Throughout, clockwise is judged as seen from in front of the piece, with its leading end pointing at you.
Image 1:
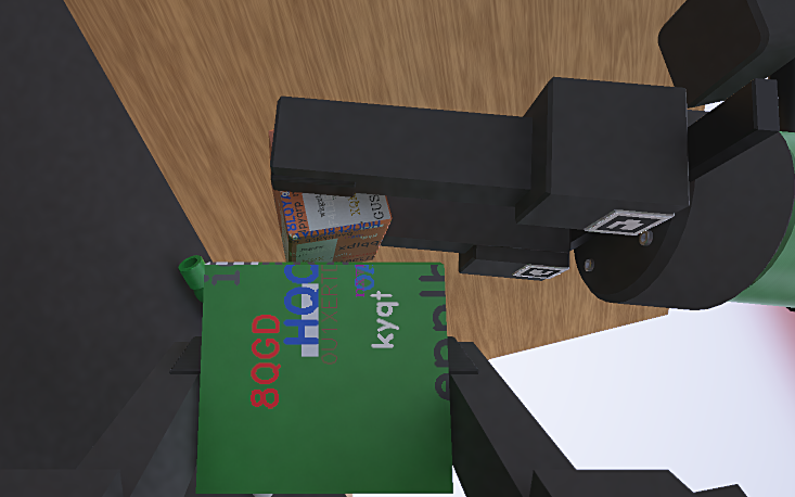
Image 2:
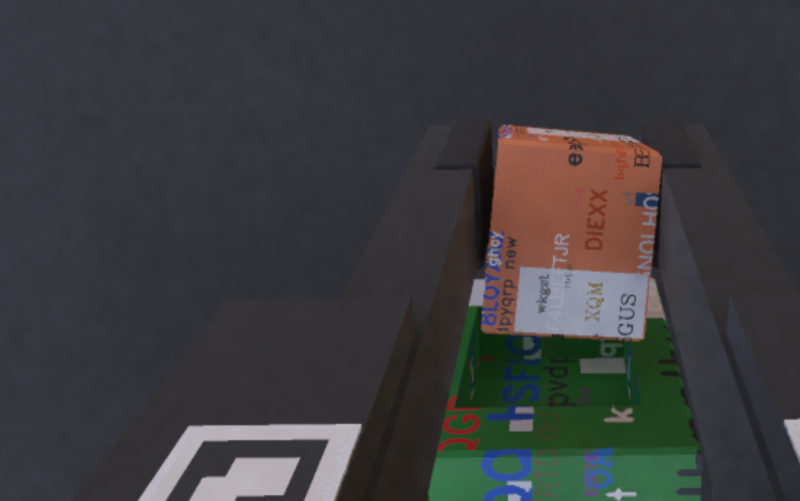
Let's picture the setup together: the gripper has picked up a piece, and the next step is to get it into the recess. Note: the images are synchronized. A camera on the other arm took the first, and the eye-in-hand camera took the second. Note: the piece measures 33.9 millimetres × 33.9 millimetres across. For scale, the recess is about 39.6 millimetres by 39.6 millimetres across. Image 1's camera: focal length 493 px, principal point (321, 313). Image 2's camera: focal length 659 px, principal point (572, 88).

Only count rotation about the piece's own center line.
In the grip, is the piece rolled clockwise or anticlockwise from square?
Clockwise
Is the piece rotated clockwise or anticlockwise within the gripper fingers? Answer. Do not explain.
Clockwise
